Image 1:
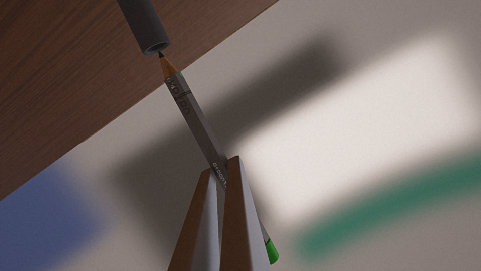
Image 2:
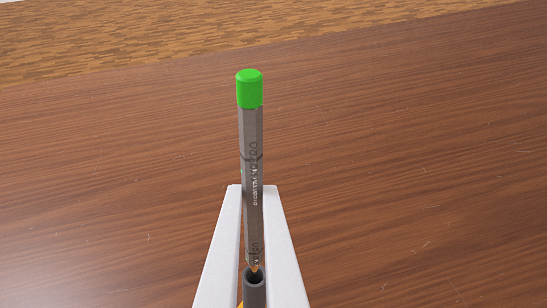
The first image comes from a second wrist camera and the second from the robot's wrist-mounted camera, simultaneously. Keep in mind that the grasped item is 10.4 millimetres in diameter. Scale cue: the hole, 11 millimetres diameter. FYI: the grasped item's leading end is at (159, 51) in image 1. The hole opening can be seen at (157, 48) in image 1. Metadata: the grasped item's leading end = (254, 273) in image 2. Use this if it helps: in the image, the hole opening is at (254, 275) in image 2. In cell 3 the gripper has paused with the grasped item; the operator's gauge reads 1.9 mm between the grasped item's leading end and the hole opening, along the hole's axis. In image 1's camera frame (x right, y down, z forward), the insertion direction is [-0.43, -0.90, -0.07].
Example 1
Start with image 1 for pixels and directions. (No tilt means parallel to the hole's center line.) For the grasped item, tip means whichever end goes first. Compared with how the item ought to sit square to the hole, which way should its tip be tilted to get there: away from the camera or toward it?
Away from the camera

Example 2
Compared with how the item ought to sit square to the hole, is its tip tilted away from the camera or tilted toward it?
Toward it

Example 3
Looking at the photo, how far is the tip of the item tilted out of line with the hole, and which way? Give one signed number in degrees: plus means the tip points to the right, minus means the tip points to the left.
-2°

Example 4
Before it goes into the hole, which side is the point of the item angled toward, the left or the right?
It's angled toward the left.
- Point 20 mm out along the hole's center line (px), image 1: (174, 83)
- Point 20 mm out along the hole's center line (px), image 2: (255, 257)
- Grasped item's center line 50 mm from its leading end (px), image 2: (253, 219)
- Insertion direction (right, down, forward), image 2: [-0.04, 0.74, 0.67]
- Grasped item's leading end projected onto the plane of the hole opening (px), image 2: (254, 275)
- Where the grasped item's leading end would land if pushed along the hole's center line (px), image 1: (157, 48)
